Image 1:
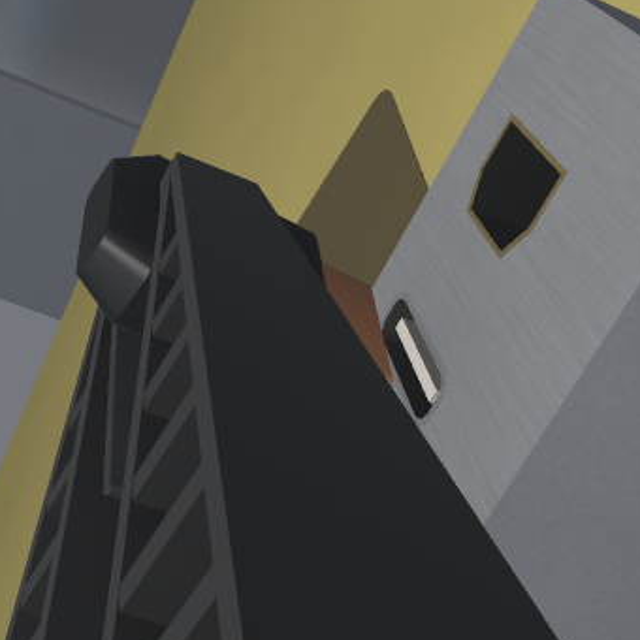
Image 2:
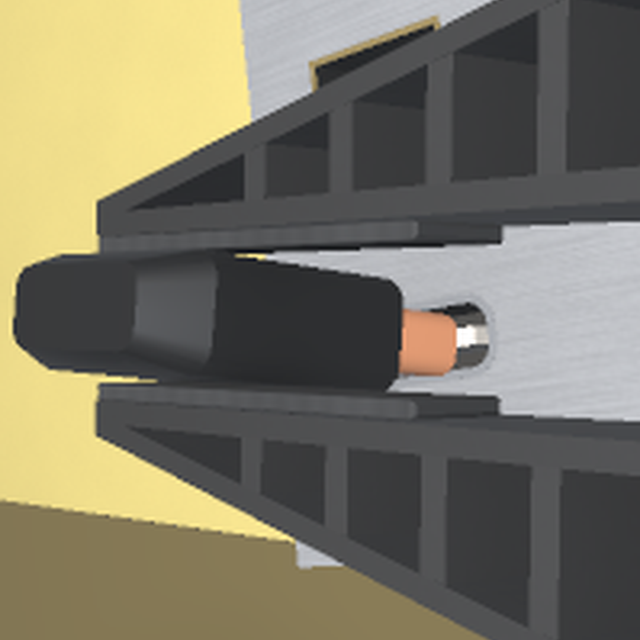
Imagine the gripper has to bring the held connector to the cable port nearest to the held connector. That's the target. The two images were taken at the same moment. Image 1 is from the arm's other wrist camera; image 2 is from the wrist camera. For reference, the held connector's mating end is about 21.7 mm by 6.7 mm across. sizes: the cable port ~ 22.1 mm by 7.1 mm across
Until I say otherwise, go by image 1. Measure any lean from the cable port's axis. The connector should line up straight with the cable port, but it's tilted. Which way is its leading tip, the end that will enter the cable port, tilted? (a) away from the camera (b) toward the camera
a
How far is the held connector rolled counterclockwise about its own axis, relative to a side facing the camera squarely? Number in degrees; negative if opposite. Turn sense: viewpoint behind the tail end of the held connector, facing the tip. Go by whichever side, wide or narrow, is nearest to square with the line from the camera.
-33
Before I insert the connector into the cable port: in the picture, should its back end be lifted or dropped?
Dropped
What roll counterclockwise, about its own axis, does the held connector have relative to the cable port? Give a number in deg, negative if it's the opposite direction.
-9
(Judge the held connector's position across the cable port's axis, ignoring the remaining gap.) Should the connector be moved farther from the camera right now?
Yes
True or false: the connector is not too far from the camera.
True
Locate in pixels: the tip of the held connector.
x=368, y=346
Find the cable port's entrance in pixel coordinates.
x=410, y=355
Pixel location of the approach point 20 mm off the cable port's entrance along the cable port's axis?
x=283, y=307
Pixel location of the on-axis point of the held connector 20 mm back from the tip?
x=245, y=286
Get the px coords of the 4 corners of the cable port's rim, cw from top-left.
x=401, y=292, x=446, y=384, x=419, y=426, x=378, y=330
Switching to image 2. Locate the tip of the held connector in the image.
x=376, y=344
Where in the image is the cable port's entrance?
x=405, y=345
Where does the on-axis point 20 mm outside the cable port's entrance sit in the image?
x=280, y=347
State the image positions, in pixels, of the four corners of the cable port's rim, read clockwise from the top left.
x=328, y=328, x=484, y=299, x=491, y=364, x=334, y=388
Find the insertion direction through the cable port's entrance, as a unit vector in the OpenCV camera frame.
[0.84, -0.01, 0.55]
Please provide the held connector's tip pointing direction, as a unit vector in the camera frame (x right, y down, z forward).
[0.84, 0.08, 0.54]
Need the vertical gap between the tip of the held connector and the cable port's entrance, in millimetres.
7.1
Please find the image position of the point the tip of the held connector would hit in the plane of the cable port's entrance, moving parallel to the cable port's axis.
x=419, y=343
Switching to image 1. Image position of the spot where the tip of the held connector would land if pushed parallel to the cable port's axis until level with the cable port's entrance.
x=413, y=363
